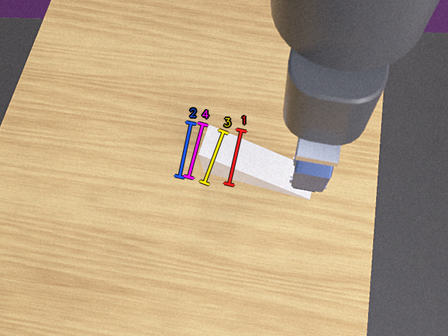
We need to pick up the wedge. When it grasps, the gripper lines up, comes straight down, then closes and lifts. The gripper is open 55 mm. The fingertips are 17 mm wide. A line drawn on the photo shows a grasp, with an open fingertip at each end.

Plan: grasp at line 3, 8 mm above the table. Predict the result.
It's held firmly, and lifts cleanly.
